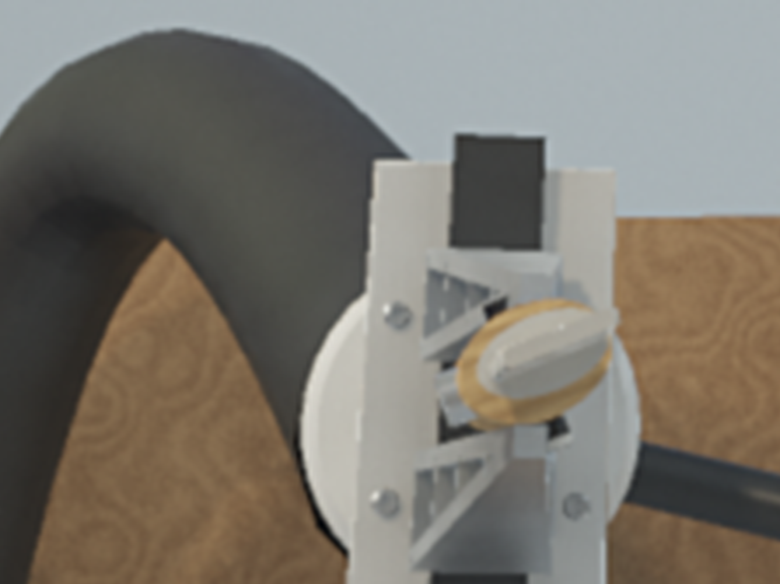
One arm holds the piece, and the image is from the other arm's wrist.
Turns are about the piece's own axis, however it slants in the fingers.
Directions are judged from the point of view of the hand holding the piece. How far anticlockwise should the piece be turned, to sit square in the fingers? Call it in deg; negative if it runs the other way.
23
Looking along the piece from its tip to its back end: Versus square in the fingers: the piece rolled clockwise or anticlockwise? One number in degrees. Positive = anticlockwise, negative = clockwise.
23
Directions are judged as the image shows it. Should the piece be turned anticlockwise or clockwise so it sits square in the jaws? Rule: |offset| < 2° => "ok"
clockwise
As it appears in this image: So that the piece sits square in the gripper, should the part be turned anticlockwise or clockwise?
clockwise
